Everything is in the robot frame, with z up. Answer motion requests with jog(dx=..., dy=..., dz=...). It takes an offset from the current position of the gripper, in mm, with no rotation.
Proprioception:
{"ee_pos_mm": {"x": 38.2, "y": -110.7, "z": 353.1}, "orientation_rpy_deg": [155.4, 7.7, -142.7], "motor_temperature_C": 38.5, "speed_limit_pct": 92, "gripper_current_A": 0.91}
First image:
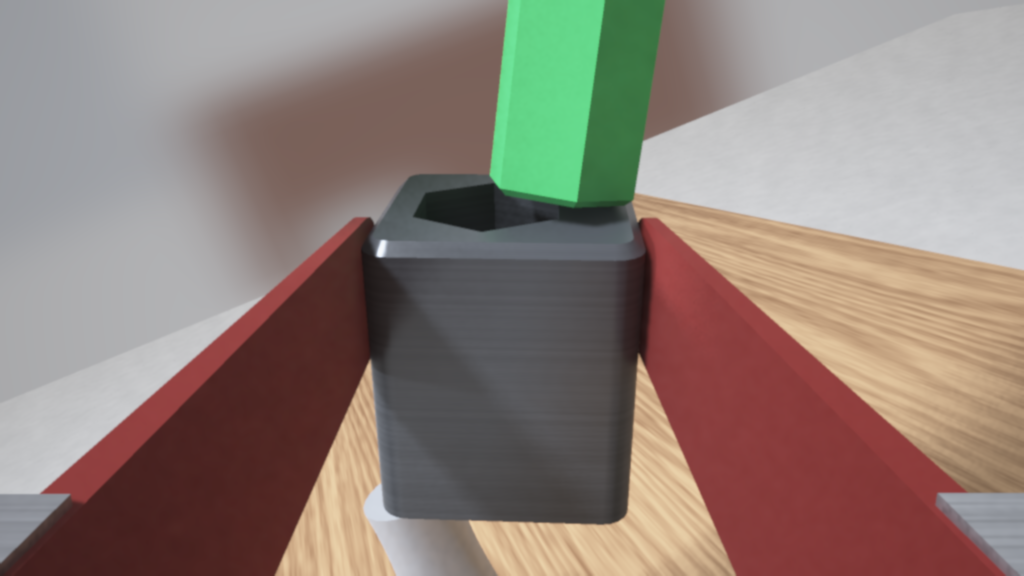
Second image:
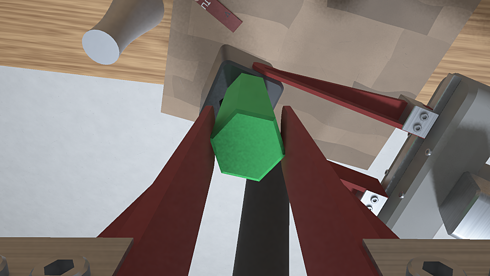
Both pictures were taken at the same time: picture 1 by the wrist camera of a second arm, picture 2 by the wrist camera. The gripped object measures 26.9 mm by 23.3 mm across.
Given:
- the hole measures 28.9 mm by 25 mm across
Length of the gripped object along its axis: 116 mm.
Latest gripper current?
0.91 A
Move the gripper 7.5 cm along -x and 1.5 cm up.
jog(dx=-75.0, dy=0.0, dz=15.0)
